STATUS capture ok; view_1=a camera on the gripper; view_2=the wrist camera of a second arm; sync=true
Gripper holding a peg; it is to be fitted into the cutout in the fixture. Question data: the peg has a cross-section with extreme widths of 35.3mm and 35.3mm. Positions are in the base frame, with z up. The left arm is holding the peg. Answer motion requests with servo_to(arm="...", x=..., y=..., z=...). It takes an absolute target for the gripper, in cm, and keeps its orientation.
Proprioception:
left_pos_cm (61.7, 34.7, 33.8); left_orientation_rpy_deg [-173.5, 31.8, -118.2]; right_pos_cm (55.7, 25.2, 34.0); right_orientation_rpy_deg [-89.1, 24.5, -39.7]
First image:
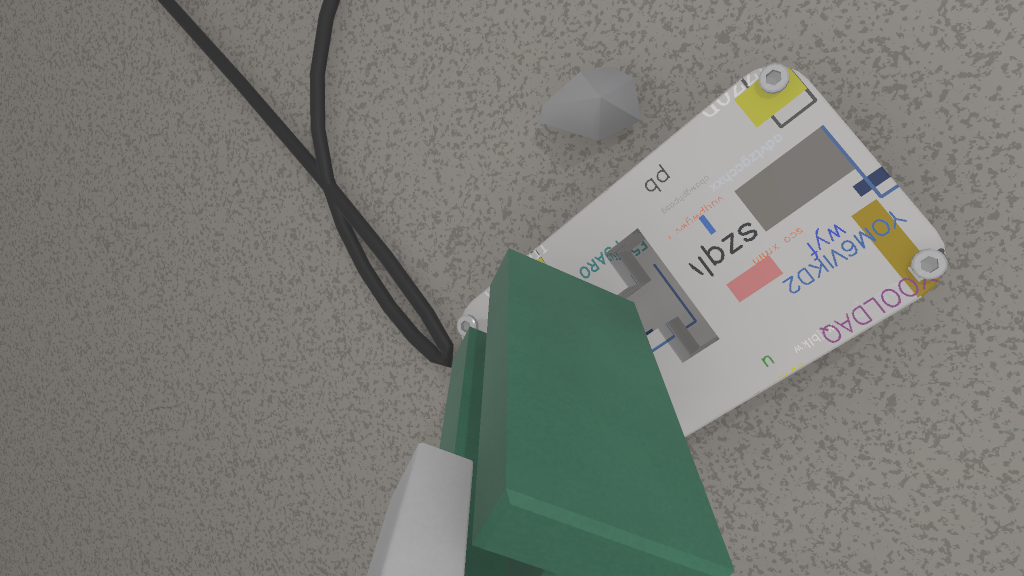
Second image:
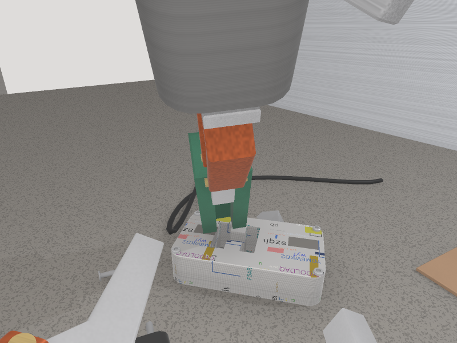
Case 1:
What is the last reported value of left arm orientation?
[-173.5, 31.8, -118.2]
